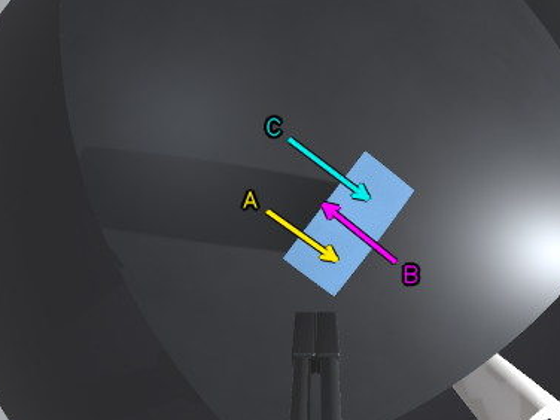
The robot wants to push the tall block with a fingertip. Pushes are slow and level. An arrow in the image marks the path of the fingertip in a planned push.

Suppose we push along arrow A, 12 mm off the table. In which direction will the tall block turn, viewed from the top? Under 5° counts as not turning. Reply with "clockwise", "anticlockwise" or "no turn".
anticlockwise
